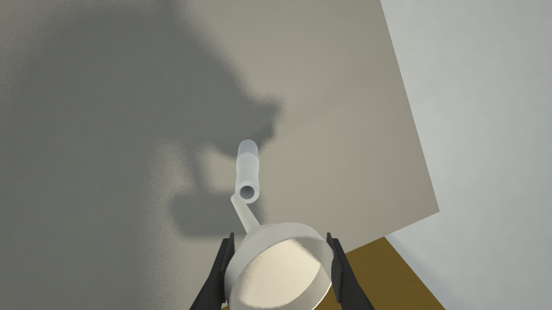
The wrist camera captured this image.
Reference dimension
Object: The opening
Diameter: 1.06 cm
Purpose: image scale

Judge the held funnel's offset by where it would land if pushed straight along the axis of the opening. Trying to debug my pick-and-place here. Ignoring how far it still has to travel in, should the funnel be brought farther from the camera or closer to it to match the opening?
Closer
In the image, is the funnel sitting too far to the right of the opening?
No
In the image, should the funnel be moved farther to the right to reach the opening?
Yes
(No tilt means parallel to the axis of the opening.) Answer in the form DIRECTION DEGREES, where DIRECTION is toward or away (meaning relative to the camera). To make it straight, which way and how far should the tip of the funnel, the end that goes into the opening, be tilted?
away 2
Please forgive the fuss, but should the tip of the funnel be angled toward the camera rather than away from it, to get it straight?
No
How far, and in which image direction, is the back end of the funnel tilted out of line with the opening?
18° to the right
